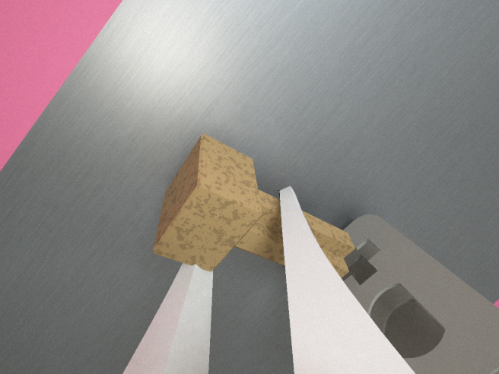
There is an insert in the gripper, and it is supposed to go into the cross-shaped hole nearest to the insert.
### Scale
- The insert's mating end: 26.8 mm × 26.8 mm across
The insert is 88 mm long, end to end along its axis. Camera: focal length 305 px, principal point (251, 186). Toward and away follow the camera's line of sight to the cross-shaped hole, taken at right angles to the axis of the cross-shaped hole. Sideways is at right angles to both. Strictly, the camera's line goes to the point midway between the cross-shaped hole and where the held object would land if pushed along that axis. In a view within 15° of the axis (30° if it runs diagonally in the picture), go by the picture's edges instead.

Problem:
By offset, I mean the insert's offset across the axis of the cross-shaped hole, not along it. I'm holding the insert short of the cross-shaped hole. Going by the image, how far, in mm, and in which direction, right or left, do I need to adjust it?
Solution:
5.8 mm, right
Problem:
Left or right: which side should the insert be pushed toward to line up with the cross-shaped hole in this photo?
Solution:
right
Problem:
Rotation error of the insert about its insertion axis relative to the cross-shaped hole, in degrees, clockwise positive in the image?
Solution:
+16.1
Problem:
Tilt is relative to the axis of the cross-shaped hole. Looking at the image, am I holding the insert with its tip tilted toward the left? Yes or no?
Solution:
No
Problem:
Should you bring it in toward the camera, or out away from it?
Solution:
In toward the camera
